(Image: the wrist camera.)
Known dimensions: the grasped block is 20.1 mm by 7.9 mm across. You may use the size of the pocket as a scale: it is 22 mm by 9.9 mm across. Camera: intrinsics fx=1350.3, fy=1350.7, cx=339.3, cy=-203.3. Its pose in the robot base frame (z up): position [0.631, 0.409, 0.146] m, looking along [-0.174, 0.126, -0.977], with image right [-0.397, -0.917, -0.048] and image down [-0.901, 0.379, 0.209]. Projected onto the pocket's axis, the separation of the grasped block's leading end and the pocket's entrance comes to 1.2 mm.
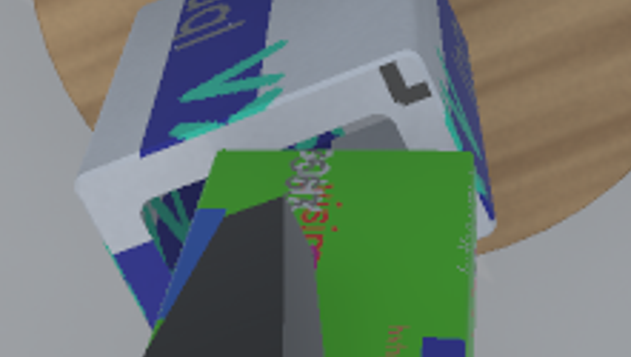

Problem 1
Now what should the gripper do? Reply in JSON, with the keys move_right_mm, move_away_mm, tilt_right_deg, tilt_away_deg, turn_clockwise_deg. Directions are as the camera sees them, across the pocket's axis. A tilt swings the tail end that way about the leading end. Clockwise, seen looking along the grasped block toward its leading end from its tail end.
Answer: {"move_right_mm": -4.8, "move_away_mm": 2.8, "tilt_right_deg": 5, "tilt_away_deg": -2, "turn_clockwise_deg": -20}

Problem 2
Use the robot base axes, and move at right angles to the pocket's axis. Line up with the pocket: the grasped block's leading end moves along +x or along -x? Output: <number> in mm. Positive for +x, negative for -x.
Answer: -0.3

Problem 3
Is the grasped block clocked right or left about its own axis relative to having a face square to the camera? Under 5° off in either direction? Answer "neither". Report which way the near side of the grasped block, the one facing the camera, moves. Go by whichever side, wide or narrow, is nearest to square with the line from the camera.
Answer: left

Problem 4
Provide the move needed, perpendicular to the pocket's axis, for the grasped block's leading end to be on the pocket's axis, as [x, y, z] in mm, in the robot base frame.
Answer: [-0.3, 5.5, 0.0]

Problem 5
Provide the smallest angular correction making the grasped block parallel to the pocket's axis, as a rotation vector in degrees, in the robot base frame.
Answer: [6, 0, 0]

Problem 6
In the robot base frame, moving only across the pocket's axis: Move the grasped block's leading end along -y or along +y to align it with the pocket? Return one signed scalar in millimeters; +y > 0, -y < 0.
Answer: 5.5

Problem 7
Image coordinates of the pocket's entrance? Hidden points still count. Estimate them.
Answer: [285, 207]

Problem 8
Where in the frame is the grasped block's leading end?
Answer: [347, 189]

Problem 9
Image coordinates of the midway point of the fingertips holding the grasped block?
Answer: [318, 319]

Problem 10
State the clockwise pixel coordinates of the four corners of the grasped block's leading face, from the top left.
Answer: [225, 151], [466, 153], [469, 227], [232, 223]

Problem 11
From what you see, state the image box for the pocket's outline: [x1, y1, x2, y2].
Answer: [133, 108, 436, 302]

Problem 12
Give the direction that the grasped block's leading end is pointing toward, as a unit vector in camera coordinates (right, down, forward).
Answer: [0.11, -0.31, 0.94]

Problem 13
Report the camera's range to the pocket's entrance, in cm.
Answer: 11.2 cm

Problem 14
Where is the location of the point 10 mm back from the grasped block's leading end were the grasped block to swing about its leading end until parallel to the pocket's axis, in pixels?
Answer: [345, 267]

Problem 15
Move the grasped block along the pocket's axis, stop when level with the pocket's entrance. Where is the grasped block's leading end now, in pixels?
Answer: [347, 180]
